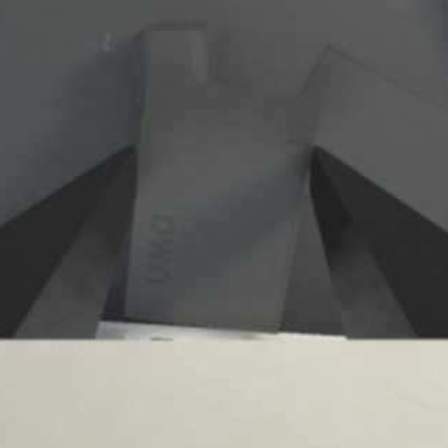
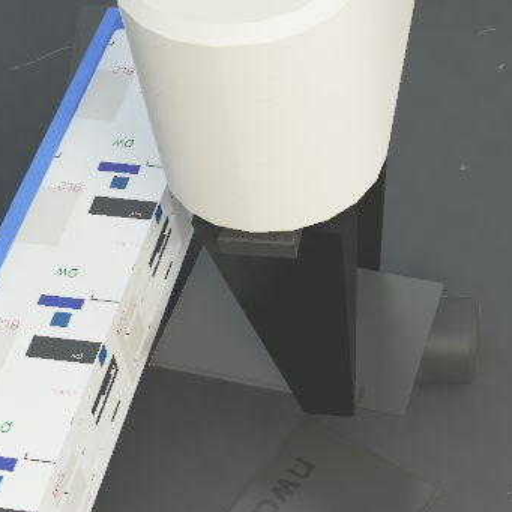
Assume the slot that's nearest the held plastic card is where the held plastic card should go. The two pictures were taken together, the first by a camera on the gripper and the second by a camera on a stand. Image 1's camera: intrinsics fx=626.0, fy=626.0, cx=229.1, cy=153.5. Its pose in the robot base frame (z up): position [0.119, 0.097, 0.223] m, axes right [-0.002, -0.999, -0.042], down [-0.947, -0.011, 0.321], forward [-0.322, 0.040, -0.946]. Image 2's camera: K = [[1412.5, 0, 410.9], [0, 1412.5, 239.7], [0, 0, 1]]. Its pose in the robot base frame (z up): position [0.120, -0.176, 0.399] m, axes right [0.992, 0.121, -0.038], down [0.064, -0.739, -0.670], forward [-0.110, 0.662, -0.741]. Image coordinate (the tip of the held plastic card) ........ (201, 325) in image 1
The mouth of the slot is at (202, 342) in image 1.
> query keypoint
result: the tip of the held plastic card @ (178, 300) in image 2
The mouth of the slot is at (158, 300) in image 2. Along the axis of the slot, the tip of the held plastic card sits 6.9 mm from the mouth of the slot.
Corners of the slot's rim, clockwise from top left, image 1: (124, 335), (281, 345), (281, 350), (123, 339)
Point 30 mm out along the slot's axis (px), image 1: (205, 267)
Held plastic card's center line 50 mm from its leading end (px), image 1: (219, 194)
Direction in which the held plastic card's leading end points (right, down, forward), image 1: [-0.14, 0.94, 0.31]
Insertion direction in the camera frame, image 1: [-0.05, 0.95, 0.32]
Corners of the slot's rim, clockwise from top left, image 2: (180, 236), (181, 242), (134, 368), (132, 363)
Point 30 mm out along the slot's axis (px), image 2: (244, 309)
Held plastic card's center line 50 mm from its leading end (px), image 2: (319, 327)
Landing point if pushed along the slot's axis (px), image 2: (158, 298)
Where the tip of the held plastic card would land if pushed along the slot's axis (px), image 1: (200, 342)
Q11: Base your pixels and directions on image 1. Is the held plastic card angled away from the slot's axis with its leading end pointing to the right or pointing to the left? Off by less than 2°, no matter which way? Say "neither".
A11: Left
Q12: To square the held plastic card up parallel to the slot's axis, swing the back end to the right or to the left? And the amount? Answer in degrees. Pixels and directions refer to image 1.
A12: Left, 5.2°
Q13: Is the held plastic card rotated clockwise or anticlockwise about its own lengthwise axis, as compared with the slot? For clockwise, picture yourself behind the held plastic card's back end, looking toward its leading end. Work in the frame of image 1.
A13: Anticlockwise
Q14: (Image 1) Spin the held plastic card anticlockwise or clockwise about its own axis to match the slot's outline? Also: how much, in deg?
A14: Clockwise, 2.4°
